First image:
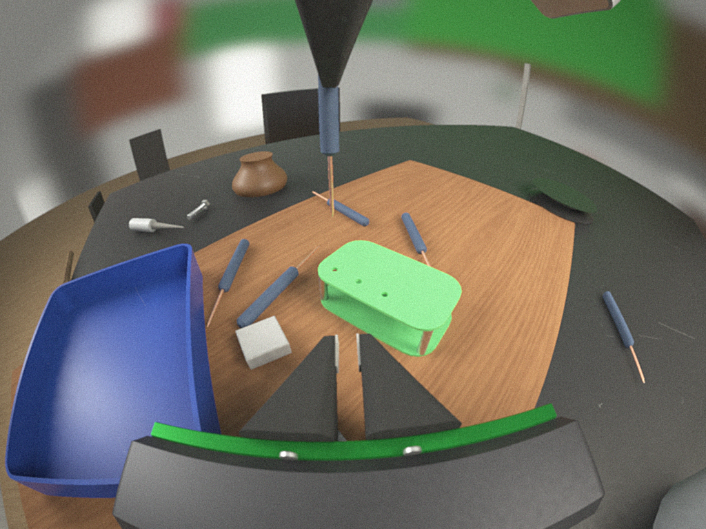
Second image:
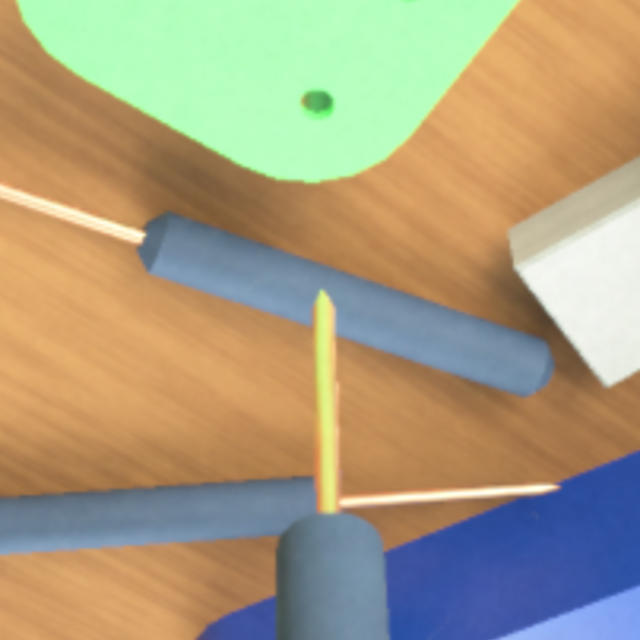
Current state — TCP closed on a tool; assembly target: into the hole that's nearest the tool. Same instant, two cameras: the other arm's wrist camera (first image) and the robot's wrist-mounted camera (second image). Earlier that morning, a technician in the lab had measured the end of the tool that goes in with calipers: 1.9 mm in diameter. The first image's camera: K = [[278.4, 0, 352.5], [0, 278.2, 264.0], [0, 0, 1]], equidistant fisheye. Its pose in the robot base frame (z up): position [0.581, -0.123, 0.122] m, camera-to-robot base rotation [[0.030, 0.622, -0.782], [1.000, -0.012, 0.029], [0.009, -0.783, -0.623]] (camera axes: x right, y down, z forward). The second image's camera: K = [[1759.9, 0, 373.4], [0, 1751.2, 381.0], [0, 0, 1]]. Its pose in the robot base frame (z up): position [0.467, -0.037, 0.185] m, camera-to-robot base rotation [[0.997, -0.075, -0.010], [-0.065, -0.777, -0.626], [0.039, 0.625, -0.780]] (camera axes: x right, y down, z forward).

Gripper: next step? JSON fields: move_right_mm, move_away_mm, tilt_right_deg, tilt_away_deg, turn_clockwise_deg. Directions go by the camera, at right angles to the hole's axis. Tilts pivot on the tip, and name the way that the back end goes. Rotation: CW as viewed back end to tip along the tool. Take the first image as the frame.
{"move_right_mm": 0.2, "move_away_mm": 0.0, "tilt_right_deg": 0, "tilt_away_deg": 0, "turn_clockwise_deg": 0}
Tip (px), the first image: (332, 216)
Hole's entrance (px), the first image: (334, 269)
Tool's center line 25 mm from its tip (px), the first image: (330, 168)
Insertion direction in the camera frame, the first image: [-0.01, 0.78, 0.62]
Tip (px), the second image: (322, 290)
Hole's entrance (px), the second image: (317, 104)
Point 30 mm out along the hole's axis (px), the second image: (321, 269)
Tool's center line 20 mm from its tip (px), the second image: (326, 435)
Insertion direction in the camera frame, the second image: [-0.04, -0.62, 0.78]
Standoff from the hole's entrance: 33.2 mm
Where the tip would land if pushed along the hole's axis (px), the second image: (317, 106)
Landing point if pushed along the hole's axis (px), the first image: (334, 269)
